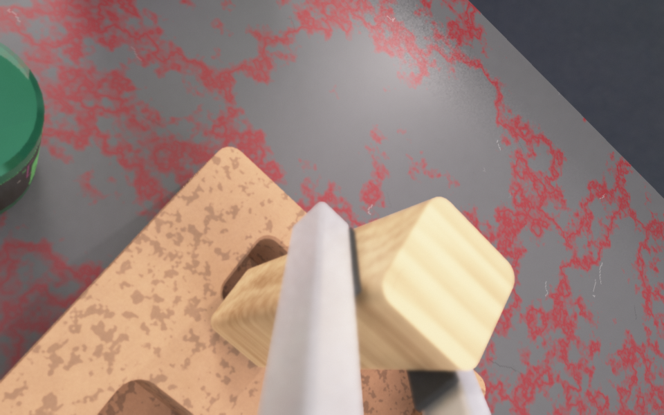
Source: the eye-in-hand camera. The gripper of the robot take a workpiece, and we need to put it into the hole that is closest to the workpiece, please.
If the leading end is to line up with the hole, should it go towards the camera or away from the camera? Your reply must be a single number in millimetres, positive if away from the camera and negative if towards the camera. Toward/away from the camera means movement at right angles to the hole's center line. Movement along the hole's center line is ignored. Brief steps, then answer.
Leading end at (258, 316), hole at (273, 289)
Gap along the axis ≈ 2.6 mm
Pushed straight in, it lands at (255, 317)
Its miss has a component of 23.2 px towards the camera
Scale that way ≈ 2.72 px/mm
Offset = 23.2 / 2.72 = 8.5 mm
So: 8.5
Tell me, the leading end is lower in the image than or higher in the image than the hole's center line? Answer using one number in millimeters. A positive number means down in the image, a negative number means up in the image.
7.8
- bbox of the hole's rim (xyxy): [216, 231, 324, 349]
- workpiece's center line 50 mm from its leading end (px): (332, 303)
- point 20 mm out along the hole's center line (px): (299, 282)
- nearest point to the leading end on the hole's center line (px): (276, 288)
